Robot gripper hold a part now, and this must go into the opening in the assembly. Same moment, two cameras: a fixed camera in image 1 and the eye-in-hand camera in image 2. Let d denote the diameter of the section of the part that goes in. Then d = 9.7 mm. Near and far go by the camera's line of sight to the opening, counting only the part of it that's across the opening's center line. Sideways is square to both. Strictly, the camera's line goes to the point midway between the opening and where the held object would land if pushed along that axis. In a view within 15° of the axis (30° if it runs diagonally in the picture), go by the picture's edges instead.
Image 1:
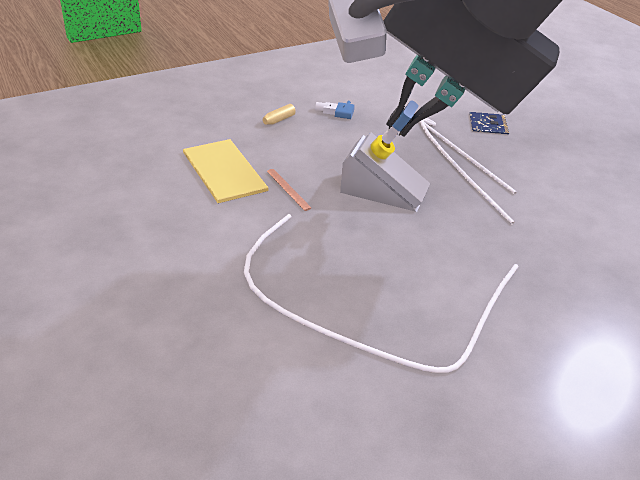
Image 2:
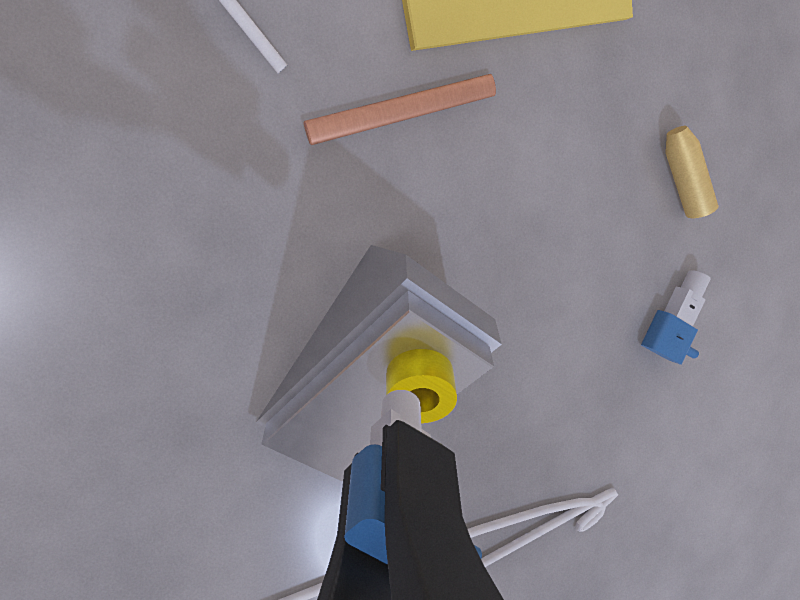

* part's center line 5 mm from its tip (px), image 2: (400, 417)
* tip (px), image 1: (386, 139)
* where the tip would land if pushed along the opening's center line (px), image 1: (379, 146)
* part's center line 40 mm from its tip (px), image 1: (410, 109)
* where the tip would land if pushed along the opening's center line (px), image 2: (399, 373)
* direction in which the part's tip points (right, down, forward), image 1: [-0.44, 0.52, 0.74]
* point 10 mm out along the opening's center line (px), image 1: (392, 136)
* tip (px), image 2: (400, 404)

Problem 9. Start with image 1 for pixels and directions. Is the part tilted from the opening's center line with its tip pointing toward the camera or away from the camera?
away
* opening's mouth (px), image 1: (386, 143)

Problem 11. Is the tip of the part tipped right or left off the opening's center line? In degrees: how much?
right, 4°

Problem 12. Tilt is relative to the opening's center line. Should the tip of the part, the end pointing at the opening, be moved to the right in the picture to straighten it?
No
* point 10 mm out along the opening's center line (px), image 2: (423, 428)

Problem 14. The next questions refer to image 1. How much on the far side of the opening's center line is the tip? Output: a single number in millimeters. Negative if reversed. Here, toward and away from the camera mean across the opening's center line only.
-12.1
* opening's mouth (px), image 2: (421, 400)
